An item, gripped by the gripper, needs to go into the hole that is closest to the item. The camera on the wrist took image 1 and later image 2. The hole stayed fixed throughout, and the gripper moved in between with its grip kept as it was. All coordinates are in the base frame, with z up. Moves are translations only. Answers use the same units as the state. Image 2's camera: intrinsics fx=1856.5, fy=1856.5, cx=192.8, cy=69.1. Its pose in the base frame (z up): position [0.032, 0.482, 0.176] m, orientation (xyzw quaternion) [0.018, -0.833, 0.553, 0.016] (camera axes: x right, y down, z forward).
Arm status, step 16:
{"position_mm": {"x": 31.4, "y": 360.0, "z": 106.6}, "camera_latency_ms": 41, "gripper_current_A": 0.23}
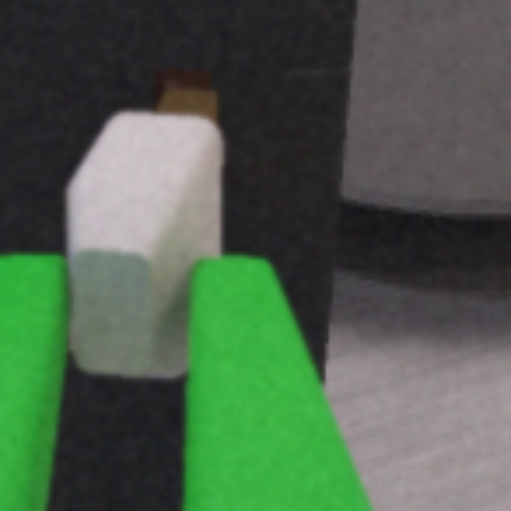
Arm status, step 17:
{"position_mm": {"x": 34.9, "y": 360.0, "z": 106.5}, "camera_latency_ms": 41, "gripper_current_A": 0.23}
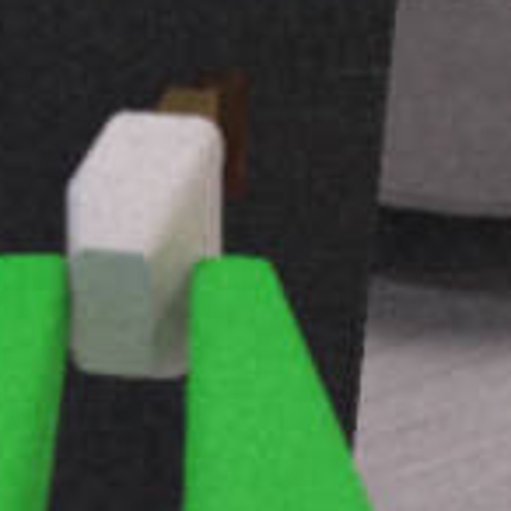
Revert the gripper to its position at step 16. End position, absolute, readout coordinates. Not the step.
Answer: {"x": 31.4, "y": 360.0, "z": 106.6}

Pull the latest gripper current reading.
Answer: 0.23 A
